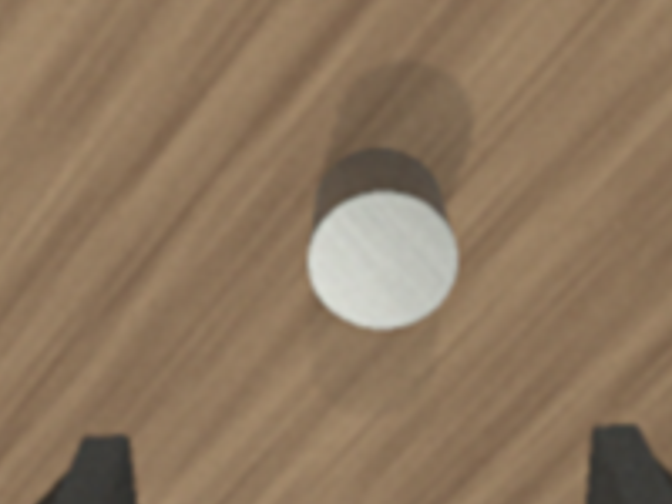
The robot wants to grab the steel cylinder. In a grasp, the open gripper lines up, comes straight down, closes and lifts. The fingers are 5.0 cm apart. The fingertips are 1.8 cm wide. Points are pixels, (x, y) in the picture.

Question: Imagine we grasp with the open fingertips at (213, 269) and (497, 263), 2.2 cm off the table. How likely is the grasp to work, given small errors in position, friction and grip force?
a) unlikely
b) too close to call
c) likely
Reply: b
